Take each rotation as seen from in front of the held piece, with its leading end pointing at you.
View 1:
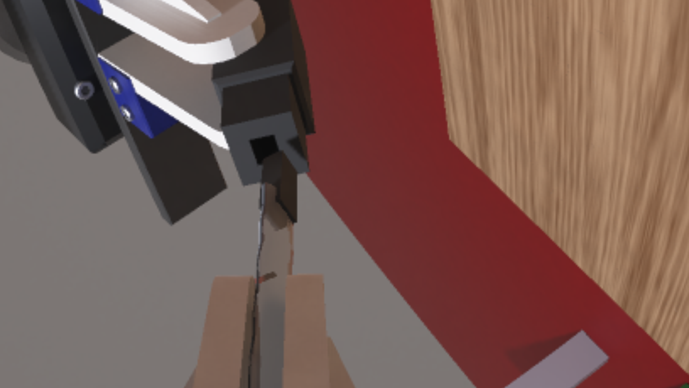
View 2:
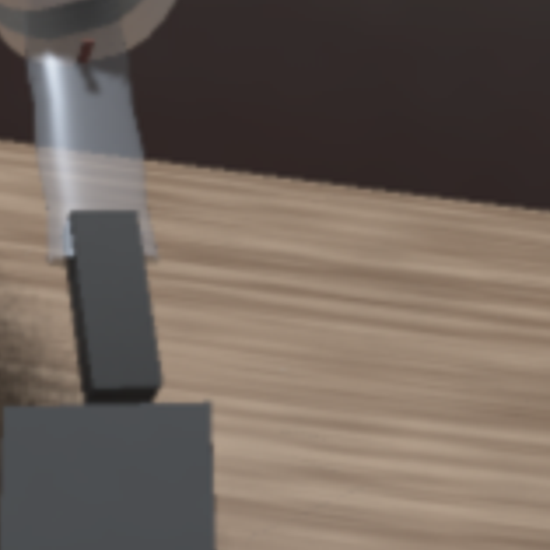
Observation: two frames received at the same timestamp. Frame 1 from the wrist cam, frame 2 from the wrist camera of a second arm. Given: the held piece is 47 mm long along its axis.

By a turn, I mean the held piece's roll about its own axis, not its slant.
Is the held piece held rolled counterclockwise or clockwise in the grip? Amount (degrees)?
clockwise, 27 degrees
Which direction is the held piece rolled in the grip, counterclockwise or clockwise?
clockwise
